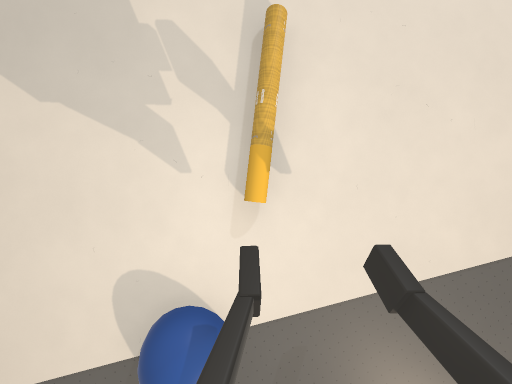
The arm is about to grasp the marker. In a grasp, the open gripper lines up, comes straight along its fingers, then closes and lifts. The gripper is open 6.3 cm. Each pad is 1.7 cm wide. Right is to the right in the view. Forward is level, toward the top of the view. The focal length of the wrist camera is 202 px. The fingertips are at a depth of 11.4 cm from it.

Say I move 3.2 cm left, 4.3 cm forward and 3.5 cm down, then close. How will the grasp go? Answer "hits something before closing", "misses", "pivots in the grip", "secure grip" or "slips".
secure grip
